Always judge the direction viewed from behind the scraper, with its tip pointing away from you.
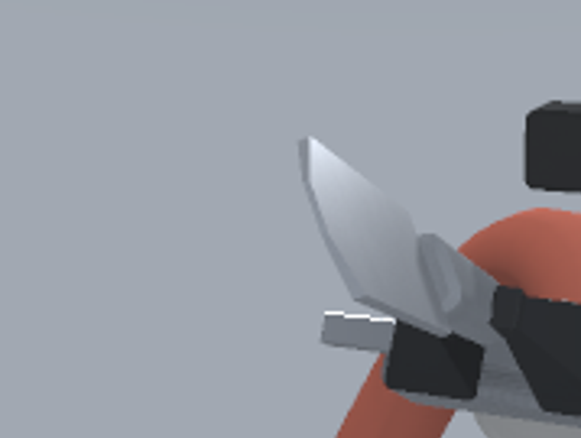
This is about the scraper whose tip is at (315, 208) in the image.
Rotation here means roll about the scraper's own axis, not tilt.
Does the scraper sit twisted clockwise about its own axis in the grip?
yes
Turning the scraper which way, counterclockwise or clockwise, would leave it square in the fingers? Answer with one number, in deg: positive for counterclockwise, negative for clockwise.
28
